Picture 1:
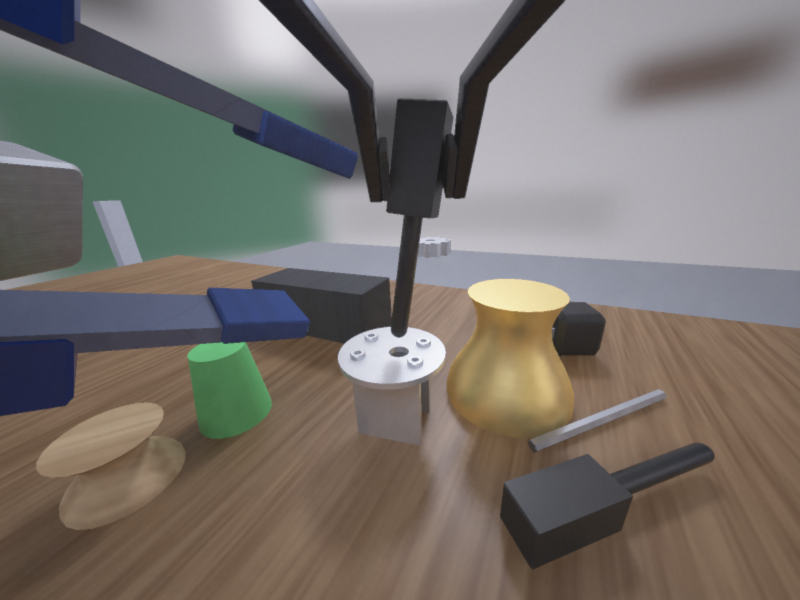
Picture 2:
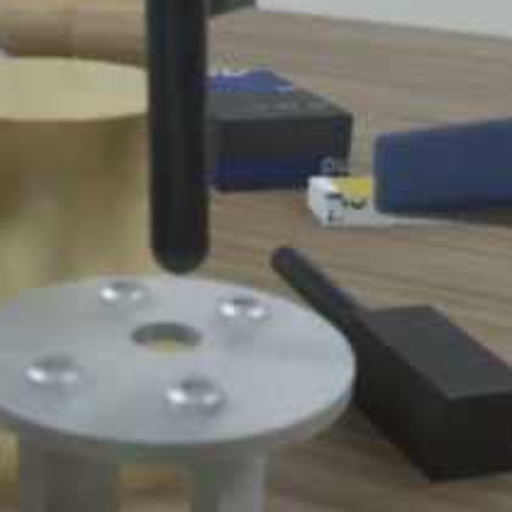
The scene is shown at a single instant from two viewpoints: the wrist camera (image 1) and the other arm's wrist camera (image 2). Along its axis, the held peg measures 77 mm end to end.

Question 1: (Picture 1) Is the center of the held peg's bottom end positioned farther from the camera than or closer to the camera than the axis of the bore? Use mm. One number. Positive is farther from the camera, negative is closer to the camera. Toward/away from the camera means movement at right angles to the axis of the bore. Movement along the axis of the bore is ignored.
-1.2
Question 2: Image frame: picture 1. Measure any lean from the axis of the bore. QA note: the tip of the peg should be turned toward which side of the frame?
Right
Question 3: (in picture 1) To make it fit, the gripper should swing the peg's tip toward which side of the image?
Right
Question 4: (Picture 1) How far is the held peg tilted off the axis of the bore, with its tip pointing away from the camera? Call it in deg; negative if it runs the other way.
-3
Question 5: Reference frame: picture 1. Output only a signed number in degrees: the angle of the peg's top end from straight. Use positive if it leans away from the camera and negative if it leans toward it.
3
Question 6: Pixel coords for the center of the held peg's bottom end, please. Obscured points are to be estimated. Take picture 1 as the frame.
(398, 336)
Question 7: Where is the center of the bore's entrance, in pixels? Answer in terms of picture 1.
(398, 351)
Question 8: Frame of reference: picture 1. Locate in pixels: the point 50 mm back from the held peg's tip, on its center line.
(415, 199)
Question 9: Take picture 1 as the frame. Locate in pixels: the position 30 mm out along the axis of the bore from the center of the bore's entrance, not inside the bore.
(395, 279)
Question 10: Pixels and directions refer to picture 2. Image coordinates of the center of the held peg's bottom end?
(180, 274)
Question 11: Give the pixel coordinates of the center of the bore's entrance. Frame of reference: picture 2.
(166, 336)
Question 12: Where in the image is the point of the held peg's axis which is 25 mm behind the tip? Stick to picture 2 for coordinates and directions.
(176, 35)
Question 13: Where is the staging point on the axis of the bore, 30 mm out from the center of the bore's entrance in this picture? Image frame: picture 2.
(177, 62)
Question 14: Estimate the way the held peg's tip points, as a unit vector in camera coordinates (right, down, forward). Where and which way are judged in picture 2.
[0.01, 0.97, 0.23]
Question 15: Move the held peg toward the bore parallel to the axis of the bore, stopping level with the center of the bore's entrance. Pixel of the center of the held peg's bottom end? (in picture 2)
(177, 336)
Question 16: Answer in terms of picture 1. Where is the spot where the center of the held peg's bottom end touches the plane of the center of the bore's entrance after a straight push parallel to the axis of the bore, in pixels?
(398, 353)
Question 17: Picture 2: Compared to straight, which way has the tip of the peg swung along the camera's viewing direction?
Toward the camera
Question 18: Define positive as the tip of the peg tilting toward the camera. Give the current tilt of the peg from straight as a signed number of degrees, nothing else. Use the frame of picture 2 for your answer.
9
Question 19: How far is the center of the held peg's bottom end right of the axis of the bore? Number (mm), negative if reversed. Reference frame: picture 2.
1.2
